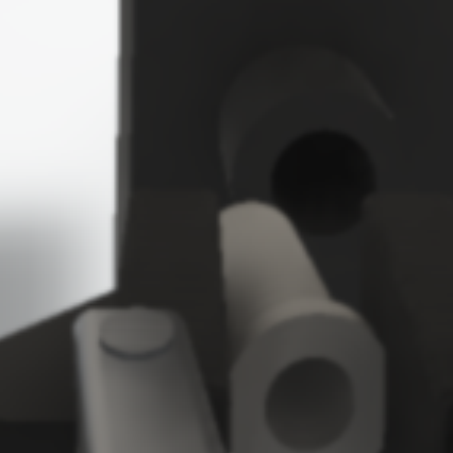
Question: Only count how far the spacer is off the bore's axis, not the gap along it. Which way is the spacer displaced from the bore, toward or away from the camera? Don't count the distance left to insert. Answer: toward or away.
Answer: toward

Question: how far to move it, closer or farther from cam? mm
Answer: farther, 3 mm

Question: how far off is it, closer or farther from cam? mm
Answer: closer, 3 mm

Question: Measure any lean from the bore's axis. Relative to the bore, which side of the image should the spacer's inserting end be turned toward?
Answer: Right

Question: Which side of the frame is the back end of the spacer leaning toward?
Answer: Right

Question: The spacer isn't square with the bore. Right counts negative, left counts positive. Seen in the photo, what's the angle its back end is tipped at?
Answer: -6°

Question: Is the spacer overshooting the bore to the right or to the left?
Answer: left
